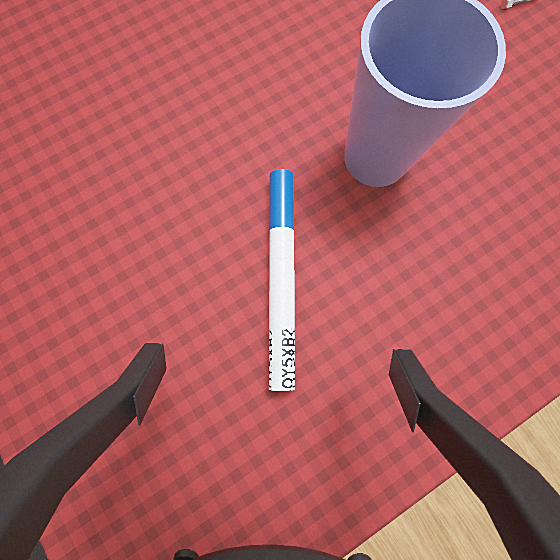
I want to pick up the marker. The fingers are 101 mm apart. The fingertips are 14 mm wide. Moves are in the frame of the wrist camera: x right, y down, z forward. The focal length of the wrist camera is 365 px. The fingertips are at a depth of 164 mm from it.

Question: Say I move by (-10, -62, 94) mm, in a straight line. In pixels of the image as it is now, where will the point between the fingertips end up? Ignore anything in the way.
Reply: (265, 243)

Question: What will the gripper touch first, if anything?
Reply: The table

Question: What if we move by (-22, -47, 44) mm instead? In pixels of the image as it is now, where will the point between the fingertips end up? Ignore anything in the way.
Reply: (238, 259)

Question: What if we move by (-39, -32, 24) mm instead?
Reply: (202, 286)

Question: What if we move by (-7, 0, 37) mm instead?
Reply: (265, 344)

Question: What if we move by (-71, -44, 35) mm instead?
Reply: (147, 263)
